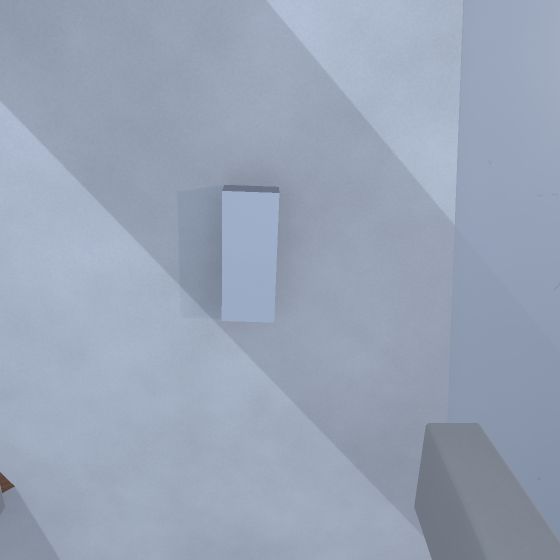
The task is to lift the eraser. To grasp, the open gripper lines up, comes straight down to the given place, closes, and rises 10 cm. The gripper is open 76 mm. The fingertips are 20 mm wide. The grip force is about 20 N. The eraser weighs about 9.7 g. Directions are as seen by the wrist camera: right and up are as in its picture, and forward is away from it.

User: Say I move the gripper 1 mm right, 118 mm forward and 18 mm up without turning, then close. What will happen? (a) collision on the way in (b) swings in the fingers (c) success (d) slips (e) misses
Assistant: c

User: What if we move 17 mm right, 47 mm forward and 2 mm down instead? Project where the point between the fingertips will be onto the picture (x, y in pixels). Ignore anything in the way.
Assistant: (296, 413)

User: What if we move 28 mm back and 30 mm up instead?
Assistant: (180, 310)
